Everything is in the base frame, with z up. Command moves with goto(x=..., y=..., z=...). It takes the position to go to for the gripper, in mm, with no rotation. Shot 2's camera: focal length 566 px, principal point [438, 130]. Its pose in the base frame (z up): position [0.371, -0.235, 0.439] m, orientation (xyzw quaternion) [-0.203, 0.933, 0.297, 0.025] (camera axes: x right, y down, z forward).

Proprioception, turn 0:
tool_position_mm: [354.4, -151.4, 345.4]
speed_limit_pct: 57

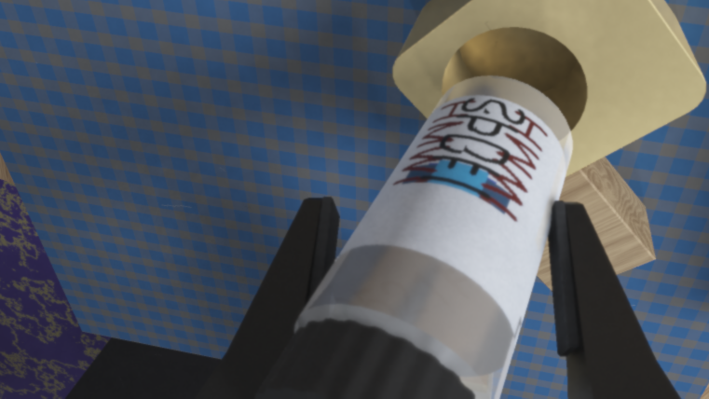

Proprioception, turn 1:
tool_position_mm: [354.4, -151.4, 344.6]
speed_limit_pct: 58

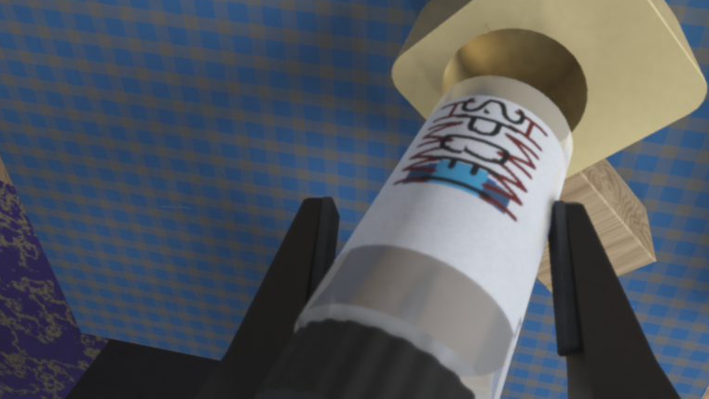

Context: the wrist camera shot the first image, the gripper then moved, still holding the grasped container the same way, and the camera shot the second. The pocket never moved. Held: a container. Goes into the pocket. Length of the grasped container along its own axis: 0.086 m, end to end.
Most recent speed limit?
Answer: 58%

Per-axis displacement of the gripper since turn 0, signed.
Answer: [0.0, 0.0, -0.8]
